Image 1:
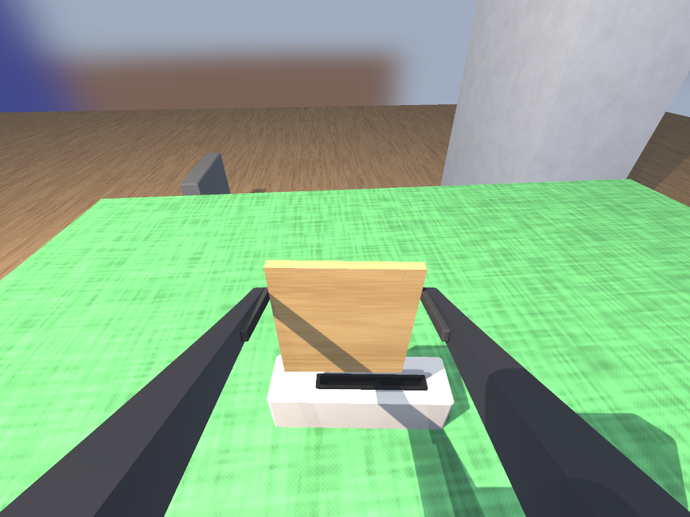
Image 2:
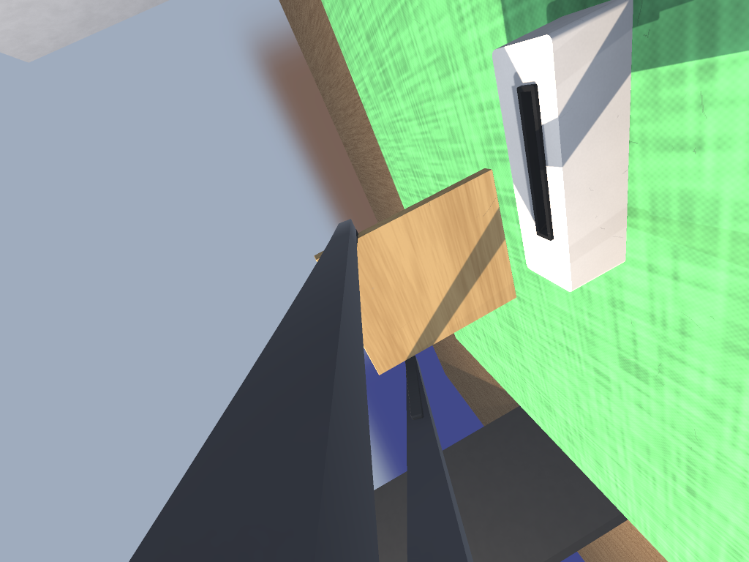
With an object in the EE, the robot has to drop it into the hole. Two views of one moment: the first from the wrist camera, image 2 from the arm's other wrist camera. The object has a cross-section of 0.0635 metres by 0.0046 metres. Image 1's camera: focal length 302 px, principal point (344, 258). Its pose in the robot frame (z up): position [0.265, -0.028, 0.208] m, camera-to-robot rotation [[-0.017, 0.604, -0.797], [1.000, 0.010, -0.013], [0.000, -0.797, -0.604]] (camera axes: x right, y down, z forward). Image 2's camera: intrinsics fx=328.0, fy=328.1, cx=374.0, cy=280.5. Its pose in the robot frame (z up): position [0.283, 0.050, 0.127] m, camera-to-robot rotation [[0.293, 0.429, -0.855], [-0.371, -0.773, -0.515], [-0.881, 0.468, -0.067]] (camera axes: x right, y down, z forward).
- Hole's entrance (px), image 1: (371, 381)
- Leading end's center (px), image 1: (343, 368)
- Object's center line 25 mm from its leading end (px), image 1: (343, 340)
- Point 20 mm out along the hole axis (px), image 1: (372, 362)
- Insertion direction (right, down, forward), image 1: [0.00, 0.80, 0.60]
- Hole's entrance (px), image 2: (535, 171)
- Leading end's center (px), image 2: (502, 238)
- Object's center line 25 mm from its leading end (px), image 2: (453, 265)
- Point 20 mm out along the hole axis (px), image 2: (496, 192)
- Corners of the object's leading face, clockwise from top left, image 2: (485, 167), (492, 169), (516, 297), (510, 293)
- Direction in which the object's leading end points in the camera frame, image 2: [0.88, -0.47, 0.10]
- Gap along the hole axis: 26.4 mm
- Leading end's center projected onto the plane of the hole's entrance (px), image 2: (554, 211)
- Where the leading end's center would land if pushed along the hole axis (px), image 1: (343, 393)
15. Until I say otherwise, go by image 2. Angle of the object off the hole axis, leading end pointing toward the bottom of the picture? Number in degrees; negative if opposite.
0
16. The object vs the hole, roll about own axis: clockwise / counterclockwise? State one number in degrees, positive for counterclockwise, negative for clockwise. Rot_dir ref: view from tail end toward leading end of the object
1
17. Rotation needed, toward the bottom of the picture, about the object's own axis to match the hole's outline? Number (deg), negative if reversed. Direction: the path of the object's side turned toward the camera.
1
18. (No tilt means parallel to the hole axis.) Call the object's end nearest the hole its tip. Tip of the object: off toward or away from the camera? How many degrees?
Away, 2°
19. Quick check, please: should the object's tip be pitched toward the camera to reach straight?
Yes
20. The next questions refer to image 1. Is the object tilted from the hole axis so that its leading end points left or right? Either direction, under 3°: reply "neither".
neither
